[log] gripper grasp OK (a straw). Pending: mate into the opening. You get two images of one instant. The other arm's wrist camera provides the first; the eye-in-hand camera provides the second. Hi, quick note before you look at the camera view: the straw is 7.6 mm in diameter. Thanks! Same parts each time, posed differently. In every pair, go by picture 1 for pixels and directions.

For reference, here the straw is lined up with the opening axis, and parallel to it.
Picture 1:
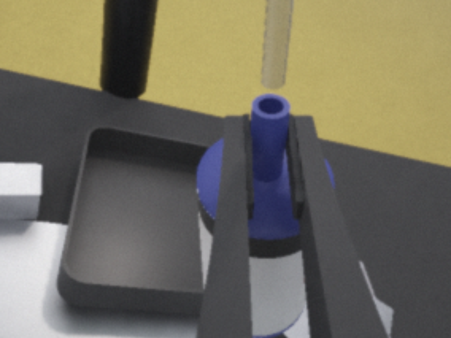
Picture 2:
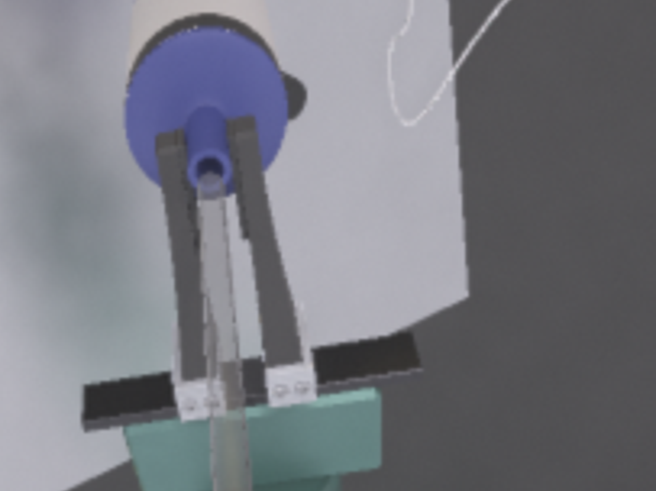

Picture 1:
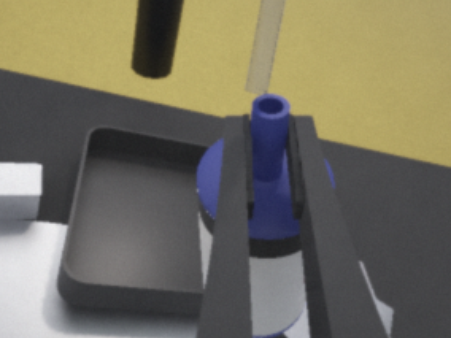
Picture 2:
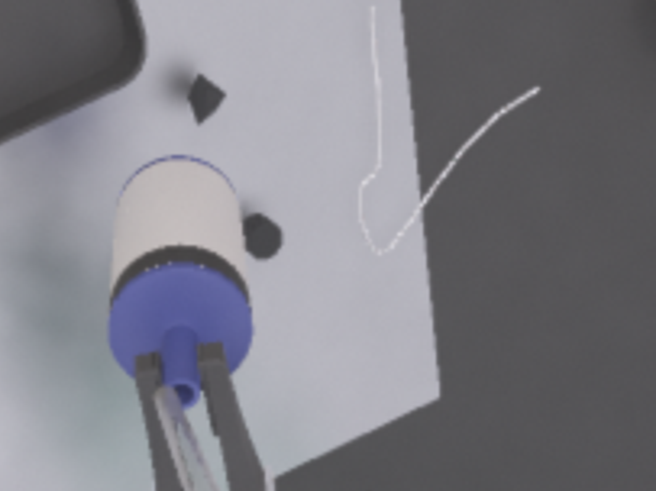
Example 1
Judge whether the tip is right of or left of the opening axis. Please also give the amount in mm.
Left, 5 mm
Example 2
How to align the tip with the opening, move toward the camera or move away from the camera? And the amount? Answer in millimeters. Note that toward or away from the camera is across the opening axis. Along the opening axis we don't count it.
Toward, 2 mm
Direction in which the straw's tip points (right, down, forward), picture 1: [-0.16, 0.94, 0.30]
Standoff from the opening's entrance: 4 mm

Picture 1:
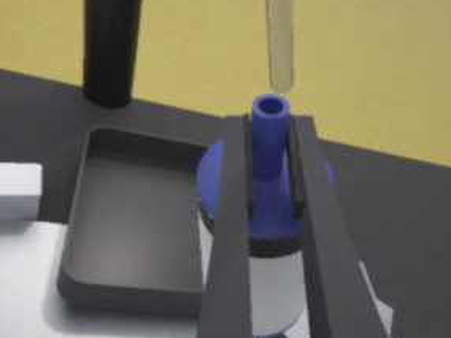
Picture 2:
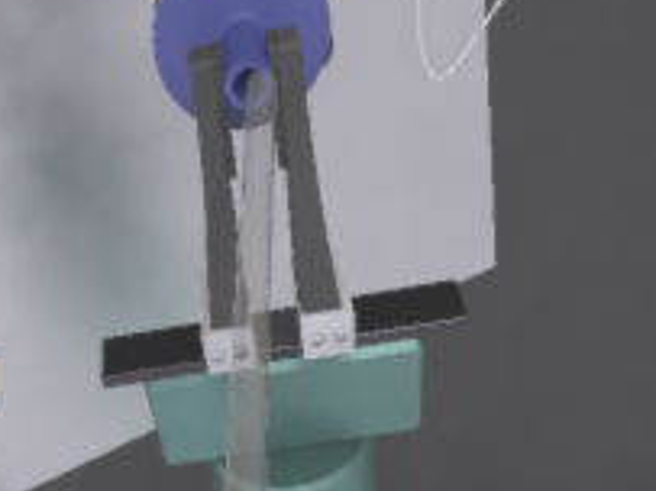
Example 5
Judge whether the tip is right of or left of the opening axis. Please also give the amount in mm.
Right, 3 mm
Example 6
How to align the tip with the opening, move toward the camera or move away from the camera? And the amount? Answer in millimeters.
Toward, 2 mm
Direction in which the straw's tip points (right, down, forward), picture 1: [0.11, 0.62, 0.78]
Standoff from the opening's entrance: 7 mm
